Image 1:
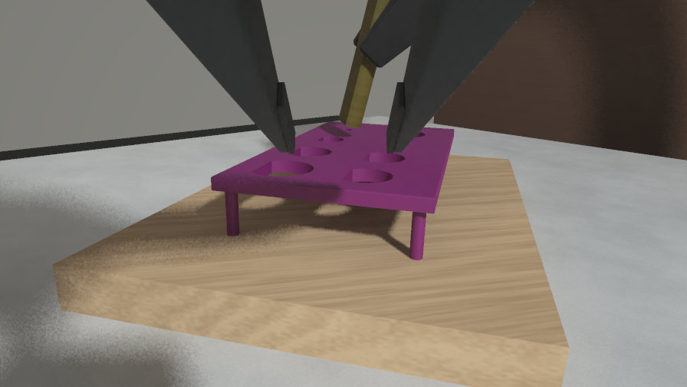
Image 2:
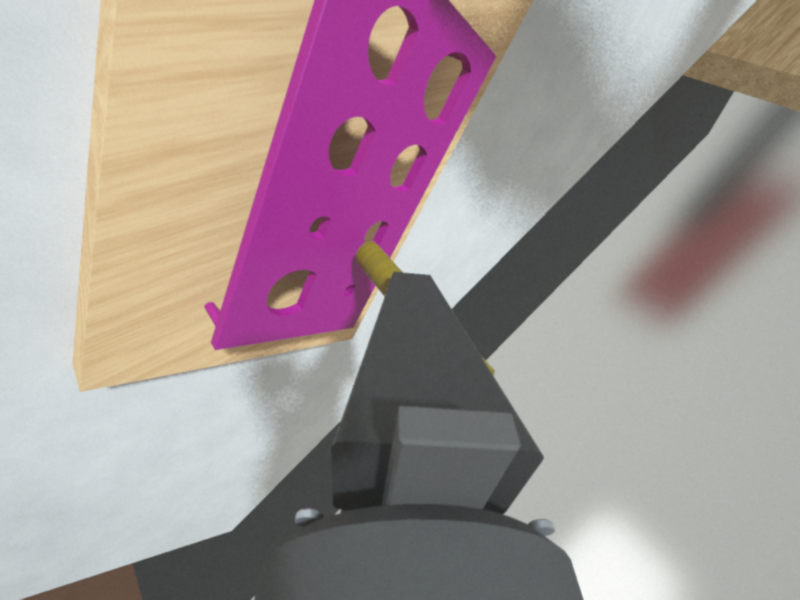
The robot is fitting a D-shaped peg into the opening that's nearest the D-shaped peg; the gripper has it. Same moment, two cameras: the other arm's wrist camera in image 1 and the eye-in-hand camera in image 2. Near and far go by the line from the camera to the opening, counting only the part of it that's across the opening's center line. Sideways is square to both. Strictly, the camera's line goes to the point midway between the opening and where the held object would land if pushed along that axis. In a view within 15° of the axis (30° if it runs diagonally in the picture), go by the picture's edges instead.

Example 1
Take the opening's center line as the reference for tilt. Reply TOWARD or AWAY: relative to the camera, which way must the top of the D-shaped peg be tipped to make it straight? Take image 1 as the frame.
AWAY
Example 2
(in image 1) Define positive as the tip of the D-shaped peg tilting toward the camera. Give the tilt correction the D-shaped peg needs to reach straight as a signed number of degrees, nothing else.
6
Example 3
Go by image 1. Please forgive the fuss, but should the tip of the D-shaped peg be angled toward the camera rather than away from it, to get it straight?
Yes
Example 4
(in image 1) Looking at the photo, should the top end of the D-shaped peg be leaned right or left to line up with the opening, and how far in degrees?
Left, 12°
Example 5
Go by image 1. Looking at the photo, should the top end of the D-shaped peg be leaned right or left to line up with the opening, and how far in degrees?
Left, 12°
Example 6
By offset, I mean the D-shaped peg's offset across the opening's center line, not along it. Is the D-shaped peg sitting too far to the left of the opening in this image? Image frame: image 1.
No
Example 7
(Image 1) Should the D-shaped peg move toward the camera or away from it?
toward
